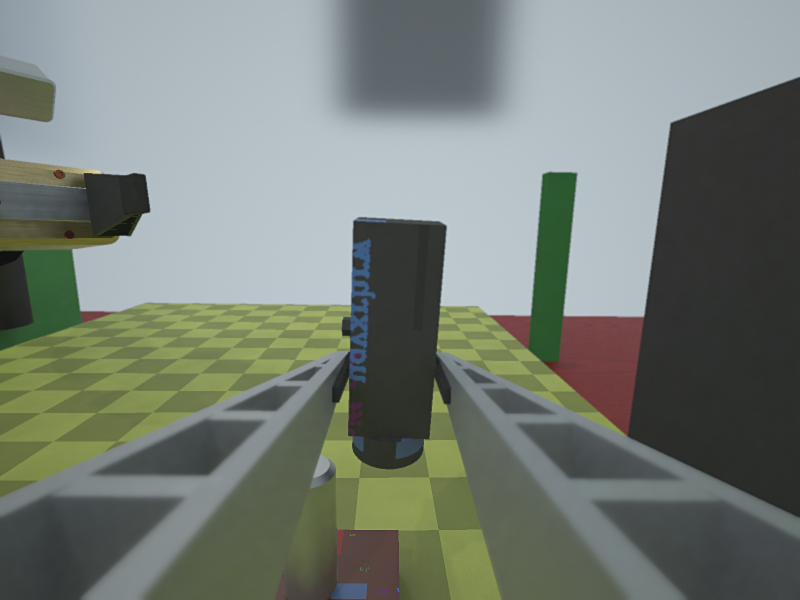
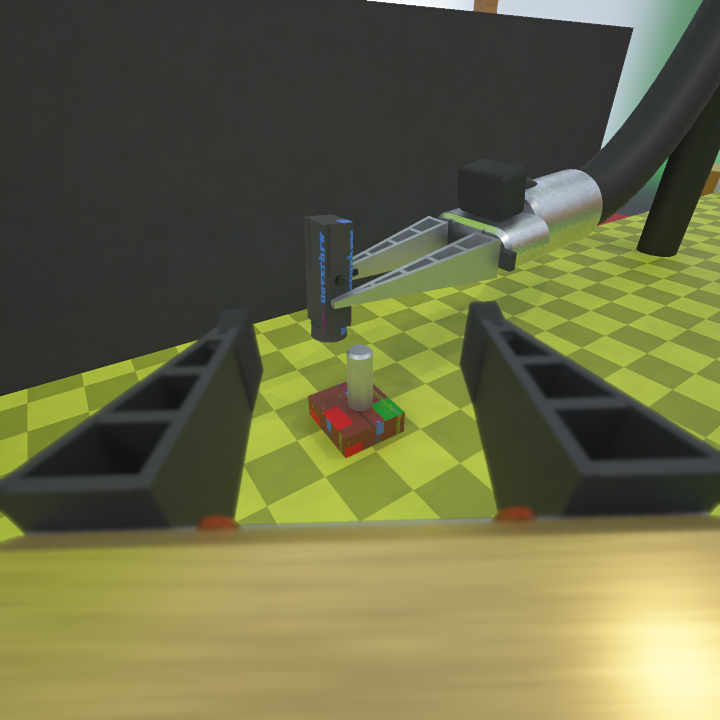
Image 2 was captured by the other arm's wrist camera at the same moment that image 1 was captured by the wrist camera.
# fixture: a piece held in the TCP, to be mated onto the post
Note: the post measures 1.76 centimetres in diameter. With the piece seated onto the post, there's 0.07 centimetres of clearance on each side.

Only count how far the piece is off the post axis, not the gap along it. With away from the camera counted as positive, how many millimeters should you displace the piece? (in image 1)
-6 mm
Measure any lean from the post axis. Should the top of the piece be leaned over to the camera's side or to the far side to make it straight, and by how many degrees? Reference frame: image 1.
To the far side, 4 degrees.
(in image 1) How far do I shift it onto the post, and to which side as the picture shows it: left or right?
26 mm to the left
